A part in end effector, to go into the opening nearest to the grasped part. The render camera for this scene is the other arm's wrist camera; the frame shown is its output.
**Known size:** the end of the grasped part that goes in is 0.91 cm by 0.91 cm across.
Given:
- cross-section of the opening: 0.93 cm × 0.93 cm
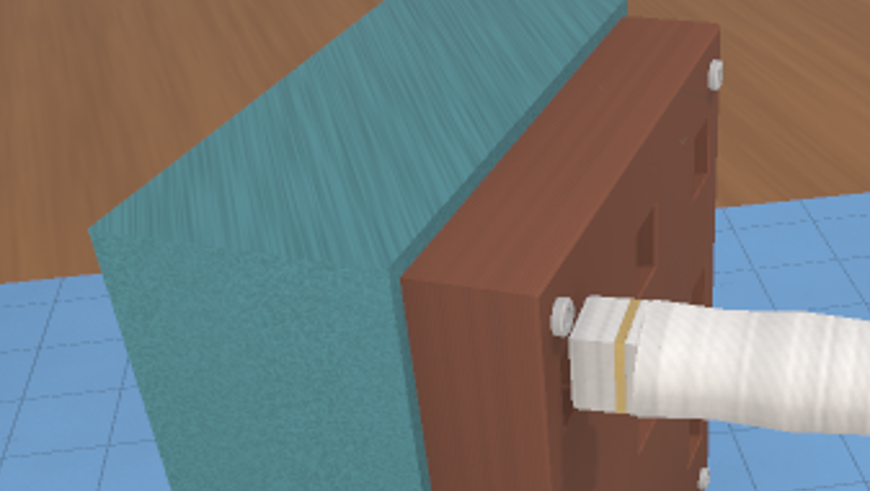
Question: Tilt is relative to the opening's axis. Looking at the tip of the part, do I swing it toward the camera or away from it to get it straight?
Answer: Away
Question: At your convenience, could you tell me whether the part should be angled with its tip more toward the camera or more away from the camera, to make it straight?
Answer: Away
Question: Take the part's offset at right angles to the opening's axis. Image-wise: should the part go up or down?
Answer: Down
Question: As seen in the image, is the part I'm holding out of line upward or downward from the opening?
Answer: upward
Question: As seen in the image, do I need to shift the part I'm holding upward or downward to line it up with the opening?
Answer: downward
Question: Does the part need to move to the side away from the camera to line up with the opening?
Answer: Yes
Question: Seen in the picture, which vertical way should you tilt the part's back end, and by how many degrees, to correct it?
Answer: Down, 3.1°
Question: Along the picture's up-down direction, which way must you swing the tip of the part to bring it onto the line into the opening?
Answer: Upward
